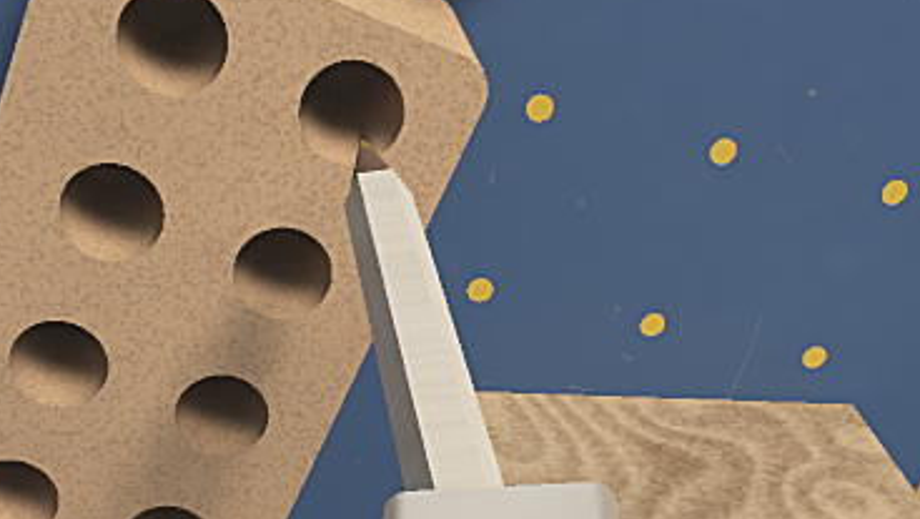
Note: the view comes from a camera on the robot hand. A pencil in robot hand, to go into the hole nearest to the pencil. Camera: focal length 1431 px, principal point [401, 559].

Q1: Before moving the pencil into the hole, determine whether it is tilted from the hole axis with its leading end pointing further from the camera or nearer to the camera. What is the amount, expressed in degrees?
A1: 0.1 degrees further
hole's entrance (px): [351, 113]
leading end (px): [362, 142]
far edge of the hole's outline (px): [364, 162]
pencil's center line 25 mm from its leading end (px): [382, 216]
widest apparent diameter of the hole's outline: 107 px
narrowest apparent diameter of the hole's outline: 104 px
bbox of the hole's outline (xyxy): [298, 59, 404, 164]
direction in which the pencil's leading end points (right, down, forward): [-0.12, -0.59, 0.80]
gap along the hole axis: 12 mm
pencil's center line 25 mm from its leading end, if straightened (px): [382, 216]
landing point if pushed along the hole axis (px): [354, 113]
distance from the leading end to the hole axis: 0 mm
